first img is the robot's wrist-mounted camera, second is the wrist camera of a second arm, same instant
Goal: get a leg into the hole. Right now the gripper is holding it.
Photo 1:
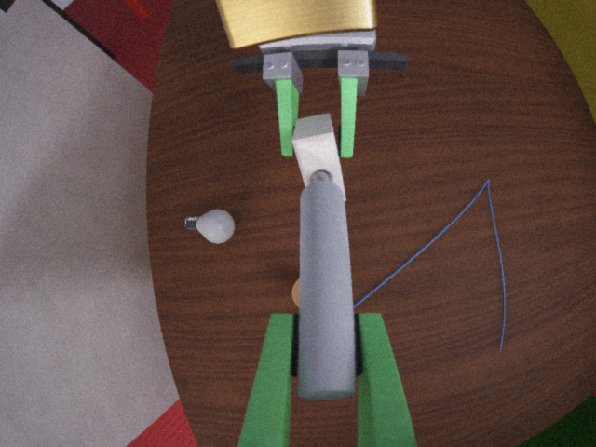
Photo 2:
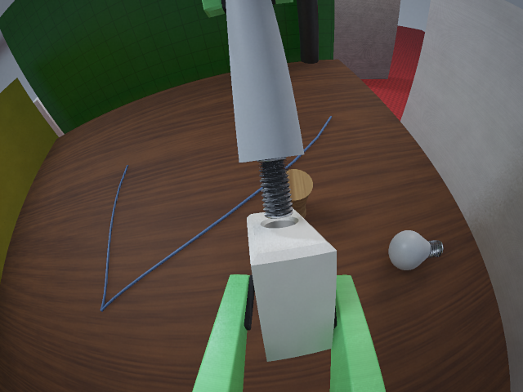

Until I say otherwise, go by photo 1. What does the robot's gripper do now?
Shift the leg 2.4 mm away from the camera. Then push it straight in.
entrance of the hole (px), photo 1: (321, 179)
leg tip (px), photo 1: (321, 179)
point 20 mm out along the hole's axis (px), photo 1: (321, 200)
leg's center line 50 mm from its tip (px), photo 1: (324, 246)
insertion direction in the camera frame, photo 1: [0.07, -0.65, 0.75]
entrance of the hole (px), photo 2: (279, 221)
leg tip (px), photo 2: (278, 214)
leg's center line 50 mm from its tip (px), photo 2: (258, 67)
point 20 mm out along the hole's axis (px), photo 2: (273, 163)
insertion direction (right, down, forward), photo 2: [0.12, 0.98, 0.17]
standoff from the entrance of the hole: 3.2 mm
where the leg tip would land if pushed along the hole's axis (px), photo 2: (279, 223)
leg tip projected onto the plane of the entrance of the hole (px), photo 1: (321, 176)
